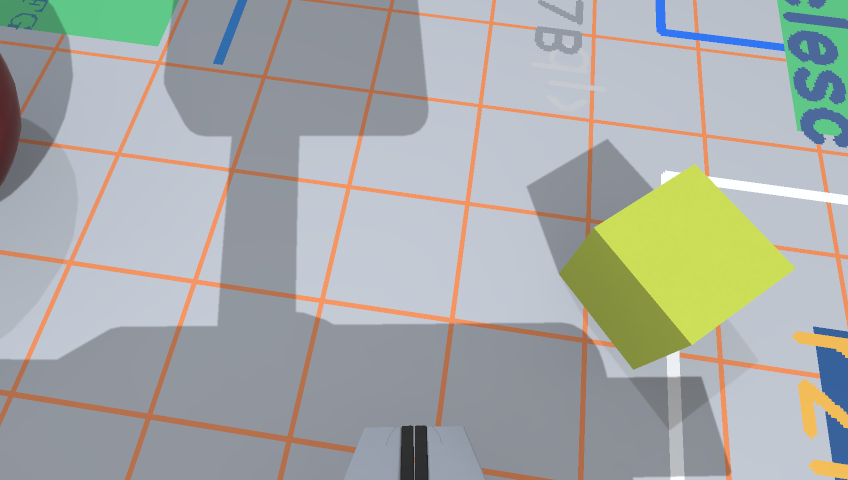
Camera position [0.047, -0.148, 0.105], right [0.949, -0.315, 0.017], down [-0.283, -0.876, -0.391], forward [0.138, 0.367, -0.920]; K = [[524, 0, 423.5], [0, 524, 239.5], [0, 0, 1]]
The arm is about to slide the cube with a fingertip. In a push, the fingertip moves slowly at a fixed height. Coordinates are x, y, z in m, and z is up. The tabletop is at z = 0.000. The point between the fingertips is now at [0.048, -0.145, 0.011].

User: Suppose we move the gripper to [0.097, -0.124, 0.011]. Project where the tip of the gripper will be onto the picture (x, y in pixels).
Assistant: [621, 244]

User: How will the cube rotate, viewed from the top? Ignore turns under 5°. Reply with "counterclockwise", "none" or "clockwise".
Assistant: clockwise

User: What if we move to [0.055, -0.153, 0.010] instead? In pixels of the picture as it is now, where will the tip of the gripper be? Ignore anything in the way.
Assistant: [467, 474]

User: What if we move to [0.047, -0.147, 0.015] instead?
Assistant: [414, 453]

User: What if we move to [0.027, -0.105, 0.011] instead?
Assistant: [247, 261]
